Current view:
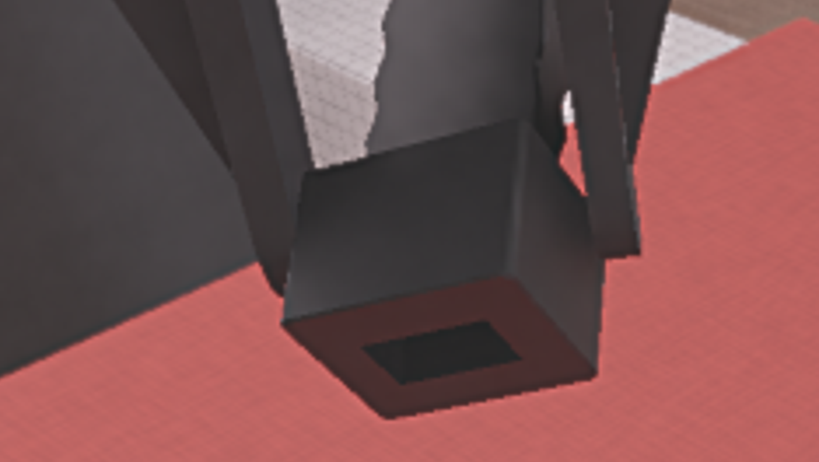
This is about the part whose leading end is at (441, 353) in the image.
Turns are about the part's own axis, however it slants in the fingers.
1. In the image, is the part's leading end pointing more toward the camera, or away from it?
Toward
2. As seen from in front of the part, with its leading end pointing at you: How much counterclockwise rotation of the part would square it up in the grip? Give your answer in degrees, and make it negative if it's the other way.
-18.8
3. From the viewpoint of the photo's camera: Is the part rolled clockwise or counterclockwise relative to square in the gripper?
Counterclockwise
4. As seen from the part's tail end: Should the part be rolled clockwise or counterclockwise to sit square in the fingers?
Counterclockwise
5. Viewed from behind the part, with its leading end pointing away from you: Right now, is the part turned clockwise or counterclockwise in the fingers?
Clockwise
